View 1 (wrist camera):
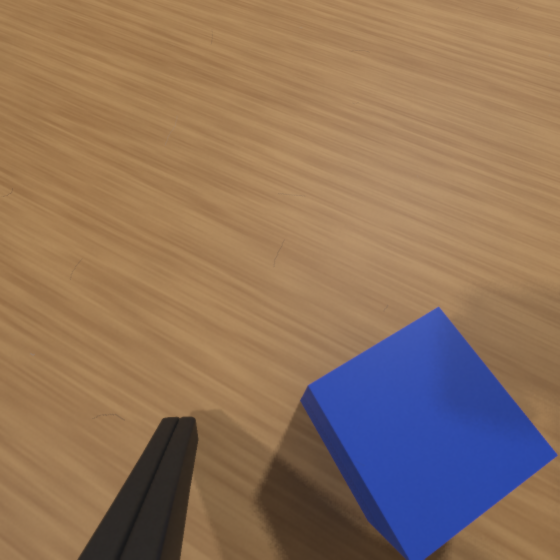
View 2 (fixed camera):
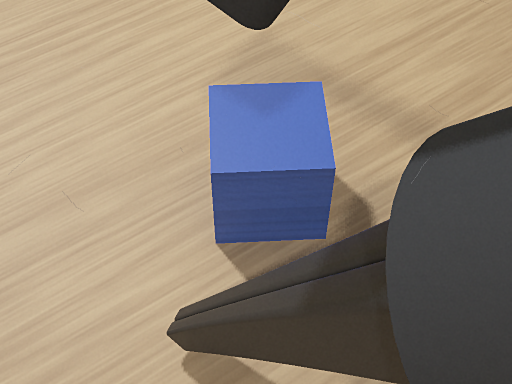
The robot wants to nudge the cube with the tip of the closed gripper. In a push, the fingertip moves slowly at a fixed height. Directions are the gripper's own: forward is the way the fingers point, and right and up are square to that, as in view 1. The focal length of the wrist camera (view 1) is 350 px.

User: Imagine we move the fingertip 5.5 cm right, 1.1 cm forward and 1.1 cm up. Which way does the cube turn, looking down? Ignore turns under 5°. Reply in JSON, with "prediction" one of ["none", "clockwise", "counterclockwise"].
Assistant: {"prediction": "clockwise"}
